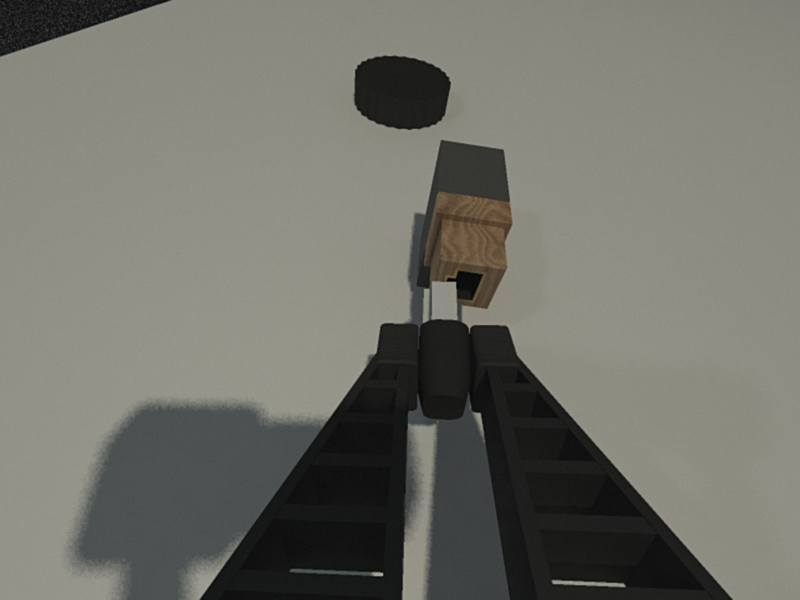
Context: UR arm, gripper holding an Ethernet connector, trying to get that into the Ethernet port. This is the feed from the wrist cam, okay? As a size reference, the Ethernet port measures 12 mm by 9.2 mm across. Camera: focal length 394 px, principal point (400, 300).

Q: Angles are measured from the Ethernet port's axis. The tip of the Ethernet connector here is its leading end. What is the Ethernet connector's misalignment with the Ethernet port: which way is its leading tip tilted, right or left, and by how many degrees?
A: Left, 2 degrees
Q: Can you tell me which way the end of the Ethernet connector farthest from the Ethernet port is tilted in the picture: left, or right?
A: Right
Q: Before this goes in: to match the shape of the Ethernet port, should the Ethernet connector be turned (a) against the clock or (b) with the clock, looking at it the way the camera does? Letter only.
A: b
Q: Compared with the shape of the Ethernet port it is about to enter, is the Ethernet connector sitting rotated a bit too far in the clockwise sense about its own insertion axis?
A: No
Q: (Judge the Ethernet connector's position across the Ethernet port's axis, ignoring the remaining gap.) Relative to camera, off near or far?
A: Far
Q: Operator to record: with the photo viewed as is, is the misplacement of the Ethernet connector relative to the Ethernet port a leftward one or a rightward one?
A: Leftward
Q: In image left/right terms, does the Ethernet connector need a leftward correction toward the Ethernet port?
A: No
